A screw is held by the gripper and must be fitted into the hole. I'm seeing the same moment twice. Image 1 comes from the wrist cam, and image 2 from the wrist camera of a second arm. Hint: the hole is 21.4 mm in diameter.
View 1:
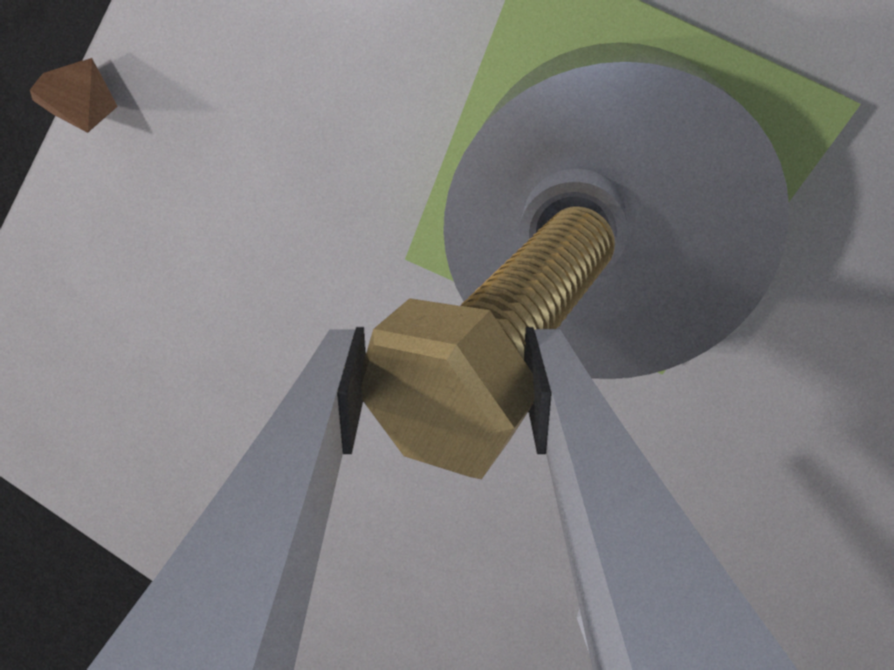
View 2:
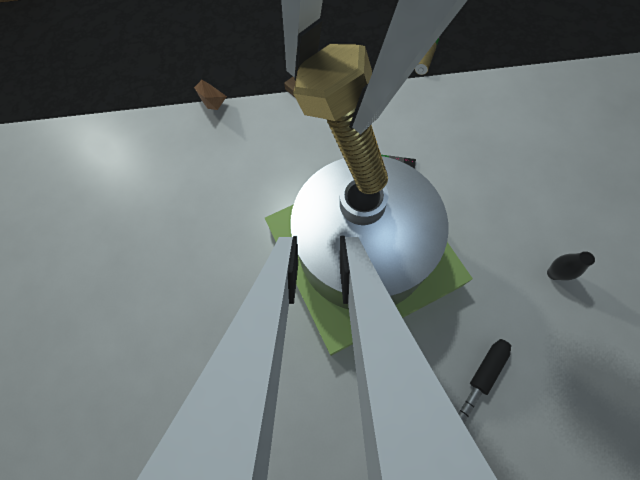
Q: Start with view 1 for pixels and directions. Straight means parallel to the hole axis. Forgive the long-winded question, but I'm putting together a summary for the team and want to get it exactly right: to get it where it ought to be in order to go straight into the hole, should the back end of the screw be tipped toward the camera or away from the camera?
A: Toward
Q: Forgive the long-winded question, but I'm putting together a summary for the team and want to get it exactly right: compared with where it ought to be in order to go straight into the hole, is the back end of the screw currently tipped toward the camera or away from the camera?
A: Away
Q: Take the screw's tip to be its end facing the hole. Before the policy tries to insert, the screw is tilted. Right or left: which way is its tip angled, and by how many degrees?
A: Right, 20 degrees
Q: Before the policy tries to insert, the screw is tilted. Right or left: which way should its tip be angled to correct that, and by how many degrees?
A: Left, 20 degrees
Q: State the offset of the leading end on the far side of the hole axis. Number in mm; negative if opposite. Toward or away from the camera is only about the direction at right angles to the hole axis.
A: -3.7
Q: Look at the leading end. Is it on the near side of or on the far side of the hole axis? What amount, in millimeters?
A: near side, 3.7 mm
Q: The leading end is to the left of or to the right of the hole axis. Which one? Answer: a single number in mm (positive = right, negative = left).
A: 2.5
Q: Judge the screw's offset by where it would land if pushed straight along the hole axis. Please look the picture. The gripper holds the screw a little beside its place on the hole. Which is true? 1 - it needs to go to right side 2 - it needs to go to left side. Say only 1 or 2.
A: 2
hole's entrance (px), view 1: (572, 234)
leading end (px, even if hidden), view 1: (581, 239)
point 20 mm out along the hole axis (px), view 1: (570, 261)
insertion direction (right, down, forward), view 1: [0.20, -0.50, 0.85]
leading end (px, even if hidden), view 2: (372, 181)
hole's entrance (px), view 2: (363, 194)
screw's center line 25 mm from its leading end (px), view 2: (361, 153)
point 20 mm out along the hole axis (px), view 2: (366, 177)
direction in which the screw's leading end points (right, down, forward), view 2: [0.37, 0.48, 0.79]
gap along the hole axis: 13.6 mm
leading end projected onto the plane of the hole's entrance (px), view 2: (370, 192)
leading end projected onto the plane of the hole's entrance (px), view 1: (581, 222)
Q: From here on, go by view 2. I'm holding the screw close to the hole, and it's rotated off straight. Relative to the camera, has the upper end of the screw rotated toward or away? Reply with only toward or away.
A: away
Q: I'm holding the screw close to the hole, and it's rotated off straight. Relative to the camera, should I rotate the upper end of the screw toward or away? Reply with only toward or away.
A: toward
